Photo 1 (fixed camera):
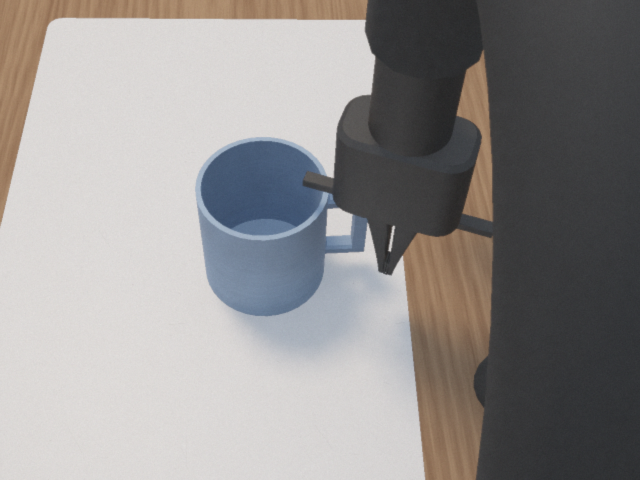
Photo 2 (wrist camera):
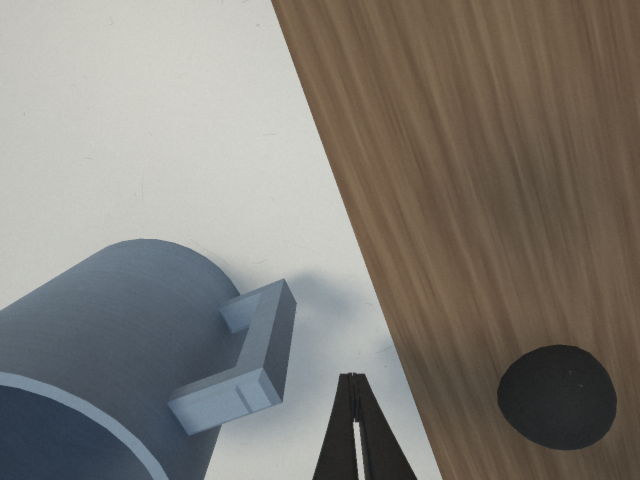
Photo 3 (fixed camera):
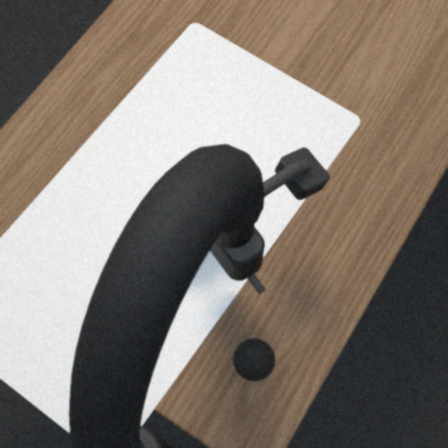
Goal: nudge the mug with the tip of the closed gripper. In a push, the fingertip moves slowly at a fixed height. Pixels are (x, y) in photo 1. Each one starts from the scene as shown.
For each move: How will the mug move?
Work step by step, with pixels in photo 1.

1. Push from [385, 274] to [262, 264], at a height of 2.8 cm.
Center of mass: [272, 234]
Looking along the push, its line passes 1.9 cm left of the center of mass.
Pushing on the left turns it clockwise.
Answer: It slides, and turns clockwise by about 25° (seen from above).

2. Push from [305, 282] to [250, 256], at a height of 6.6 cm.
Center of mass: [272, 234]
Looking along the push, its line passes 4.0 cm left of the center of mass.
Pushing on the left turns it clockwise.
Answer: It slides, and turns clockwise by about 25° (seen from above).
